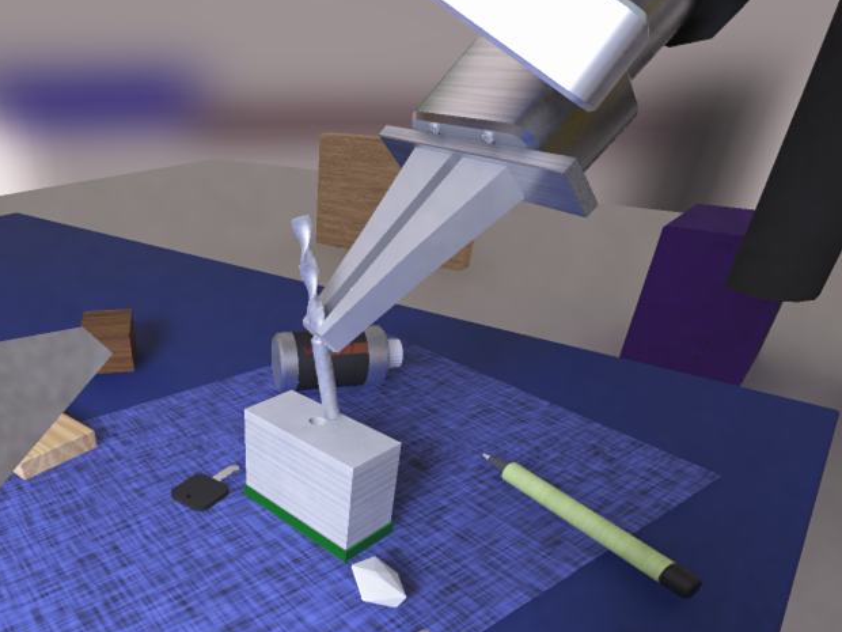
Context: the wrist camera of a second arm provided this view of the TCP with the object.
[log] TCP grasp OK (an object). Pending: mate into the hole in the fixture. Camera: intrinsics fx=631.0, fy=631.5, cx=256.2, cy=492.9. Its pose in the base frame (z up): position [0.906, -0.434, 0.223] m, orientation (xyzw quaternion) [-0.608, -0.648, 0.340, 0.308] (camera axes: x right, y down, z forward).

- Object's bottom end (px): (332, 416)
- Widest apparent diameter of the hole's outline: 18 px
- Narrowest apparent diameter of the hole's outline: 8 px
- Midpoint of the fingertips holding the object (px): (318, 338)
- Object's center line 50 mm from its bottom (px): (316, 316)
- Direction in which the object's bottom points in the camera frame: [0.21, 0.75, 0.62]
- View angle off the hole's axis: 61°
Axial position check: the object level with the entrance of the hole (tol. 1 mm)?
Yes
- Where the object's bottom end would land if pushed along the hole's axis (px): (332, 417)
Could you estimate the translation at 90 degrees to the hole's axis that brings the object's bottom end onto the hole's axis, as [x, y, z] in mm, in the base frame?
[3.5, -6.8, 0.0]
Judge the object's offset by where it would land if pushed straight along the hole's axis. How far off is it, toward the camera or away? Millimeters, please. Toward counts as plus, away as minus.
-3.8 mm
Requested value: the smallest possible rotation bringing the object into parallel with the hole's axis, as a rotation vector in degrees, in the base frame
[-11, -5, 0]
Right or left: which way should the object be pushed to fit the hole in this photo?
It should be pushed to the left.
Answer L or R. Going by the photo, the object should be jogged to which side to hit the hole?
L
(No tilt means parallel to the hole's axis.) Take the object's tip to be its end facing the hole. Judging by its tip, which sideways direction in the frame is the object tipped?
Right
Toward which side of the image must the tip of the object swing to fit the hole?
Left
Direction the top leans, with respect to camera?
Toward the camera.
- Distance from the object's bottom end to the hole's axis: 7.7 mm
